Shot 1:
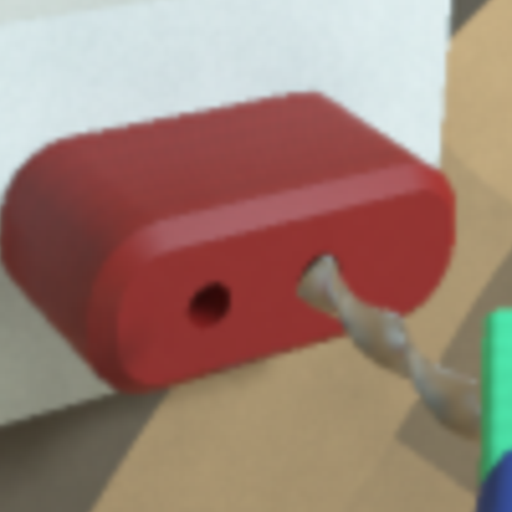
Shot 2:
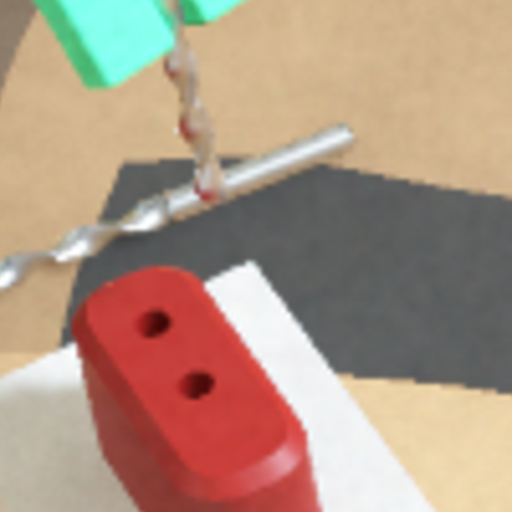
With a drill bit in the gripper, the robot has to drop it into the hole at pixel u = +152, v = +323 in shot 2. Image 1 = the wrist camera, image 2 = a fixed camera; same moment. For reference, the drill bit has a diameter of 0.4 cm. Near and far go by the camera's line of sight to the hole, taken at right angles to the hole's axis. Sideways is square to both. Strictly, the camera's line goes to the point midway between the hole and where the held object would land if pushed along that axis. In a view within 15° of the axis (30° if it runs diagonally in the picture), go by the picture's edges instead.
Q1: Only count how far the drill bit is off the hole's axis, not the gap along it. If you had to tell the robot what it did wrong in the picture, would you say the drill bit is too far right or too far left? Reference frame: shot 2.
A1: I'd say it's too far right.
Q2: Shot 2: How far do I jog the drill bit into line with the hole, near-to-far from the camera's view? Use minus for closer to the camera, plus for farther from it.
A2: -2.3 mm
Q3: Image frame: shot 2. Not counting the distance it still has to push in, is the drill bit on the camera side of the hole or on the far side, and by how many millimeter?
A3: On the far side, 2.3 mm.
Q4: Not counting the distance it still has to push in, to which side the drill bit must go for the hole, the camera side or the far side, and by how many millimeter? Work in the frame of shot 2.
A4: To the camera side, 2.3 mm.
